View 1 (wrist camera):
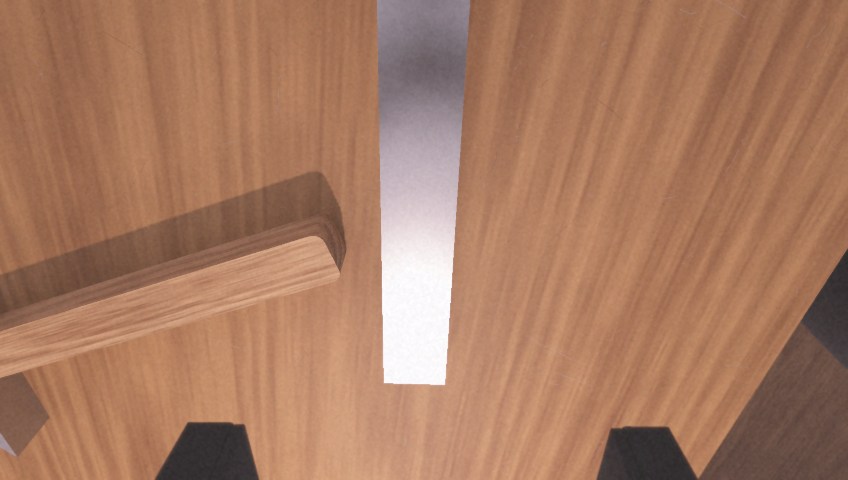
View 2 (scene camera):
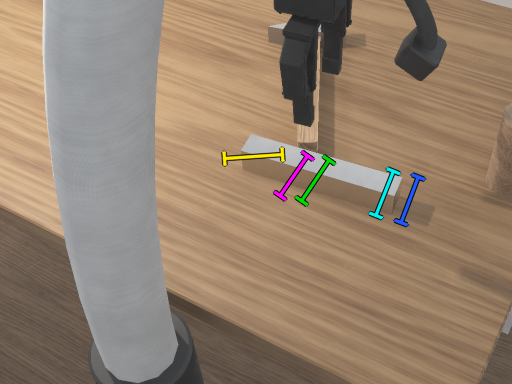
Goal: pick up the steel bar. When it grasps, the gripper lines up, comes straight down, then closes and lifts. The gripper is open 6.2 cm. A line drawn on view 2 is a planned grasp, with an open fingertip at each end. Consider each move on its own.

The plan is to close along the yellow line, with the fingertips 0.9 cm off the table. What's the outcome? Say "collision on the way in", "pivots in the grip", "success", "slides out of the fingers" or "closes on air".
collision on the way in

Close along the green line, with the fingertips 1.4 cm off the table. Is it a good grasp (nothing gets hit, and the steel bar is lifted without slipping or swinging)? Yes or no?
Yes
